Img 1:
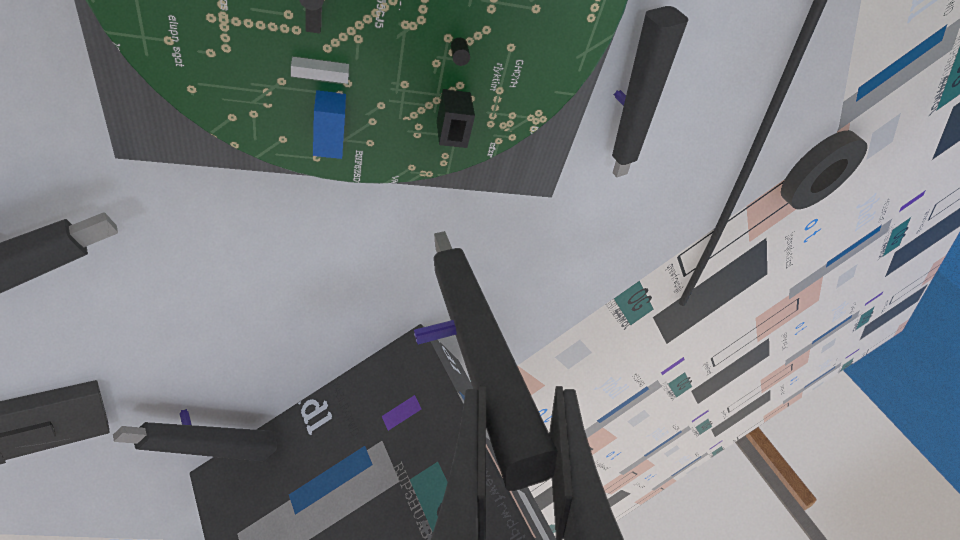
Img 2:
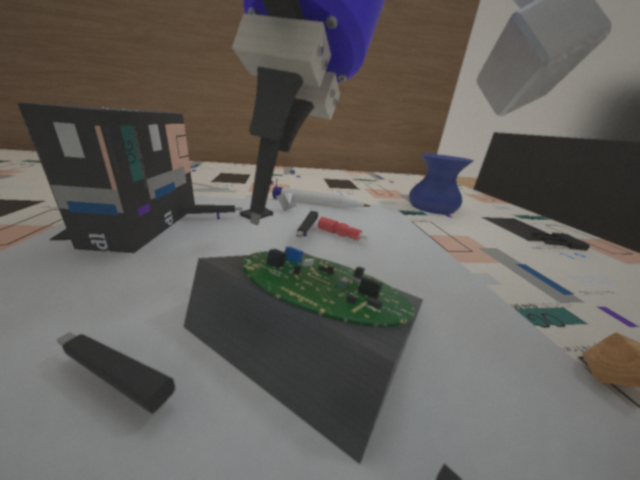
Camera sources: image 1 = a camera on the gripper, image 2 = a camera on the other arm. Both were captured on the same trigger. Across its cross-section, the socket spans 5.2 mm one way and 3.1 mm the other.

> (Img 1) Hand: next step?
Tilt the gripped fitting's rear end 11 deg left and 3 deg farther from the camera, pivoting on its tip. Roll it 13 deg clockwise, as seen from its rear end. Move the gripped fitting 6.2 mm right and 21.0 mm closer to the camera. Then guide it straight in.
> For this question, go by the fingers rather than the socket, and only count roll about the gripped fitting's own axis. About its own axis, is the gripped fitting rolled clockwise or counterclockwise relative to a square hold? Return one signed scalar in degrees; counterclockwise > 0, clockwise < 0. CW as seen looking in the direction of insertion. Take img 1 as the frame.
+1
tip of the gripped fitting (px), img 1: (440, 239)
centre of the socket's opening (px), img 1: (456, 130)
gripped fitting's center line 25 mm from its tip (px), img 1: (473, 323)
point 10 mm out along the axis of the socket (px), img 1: (461, 161)
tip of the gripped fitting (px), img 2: (254, 223)
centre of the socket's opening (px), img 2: (278, 251)
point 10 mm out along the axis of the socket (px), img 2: (282, 233)
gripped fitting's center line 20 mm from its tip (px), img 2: (260, 191)
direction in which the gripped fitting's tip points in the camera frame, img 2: [-0.26, 0.91, 0.32]
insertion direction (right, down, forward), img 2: [-0.27, 0.96, 0.13]
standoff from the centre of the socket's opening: 9.5 mm
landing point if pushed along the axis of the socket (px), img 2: (250, 239)
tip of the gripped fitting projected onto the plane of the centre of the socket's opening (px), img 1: (437, 209)
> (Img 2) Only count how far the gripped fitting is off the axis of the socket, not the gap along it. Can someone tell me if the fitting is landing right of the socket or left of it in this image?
It's landing left of it.
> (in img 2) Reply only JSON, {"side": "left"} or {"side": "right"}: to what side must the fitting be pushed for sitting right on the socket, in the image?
{"side": "right"}
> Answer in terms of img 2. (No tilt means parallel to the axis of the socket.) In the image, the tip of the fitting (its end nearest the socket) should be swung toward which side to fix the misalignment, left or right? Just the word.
left
